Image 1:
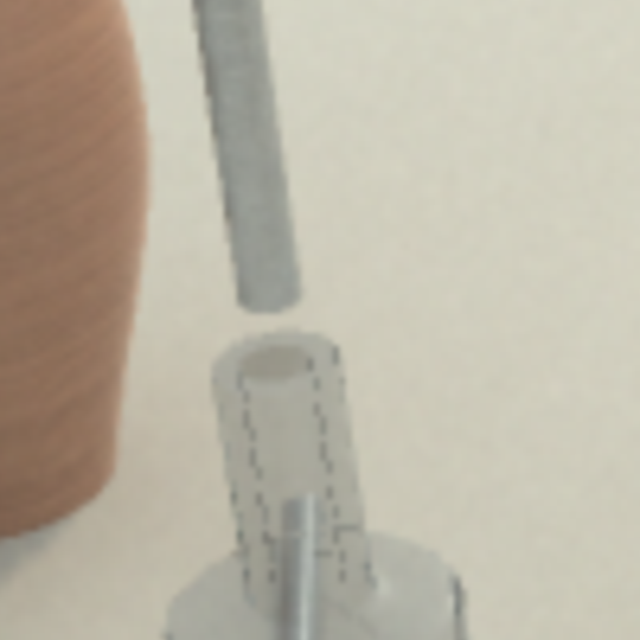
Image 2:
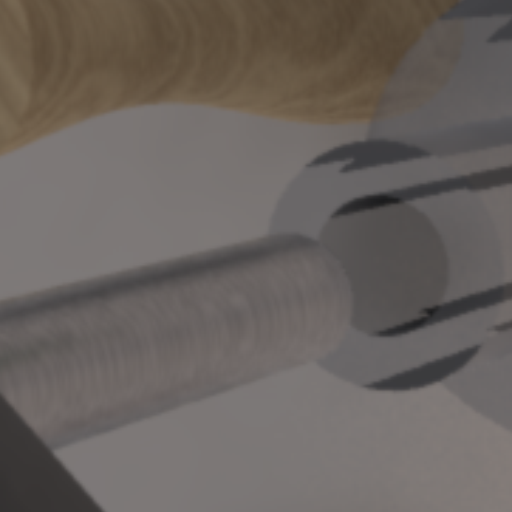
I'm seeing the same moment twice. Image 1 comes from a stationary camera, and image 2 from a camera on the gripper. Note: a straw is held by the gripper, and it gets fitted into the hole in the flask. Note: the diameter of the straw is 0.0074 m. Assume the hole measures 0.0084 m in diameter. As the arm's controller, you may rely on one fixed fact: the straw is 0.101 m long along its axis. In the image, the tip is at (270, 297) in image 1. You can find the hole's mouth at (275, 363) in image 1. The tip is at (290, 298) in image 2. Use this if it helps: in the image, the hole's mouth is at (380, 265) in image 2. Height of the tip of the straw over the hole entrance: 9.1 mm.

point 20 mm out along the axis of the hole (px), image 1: (251, 207)
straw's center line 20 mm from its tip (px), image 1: (247, 137)
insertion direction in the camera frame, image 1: [0.07, 0.84, 0.54]
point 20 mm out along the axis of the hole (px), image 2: (208, 311)
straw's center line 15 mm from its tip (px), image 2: (150, 339)
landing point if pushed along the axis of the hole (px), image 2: (363, 278)
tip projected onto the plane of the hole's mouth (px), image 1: (281, 367)

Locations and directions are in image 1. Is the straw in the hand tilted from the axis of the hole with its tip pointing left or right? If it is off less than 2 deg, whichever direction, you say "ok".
ok

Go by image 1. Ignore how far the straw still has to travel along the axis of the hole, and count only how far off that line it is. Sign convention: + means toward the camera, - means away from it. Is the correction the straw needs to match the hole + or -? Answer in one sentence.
The correction is -.

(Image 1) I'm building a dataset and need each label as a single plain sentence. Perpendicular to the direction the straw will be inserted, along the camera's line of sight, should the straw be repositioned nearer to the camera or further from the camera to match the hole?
It should be repositioned further from the camera.
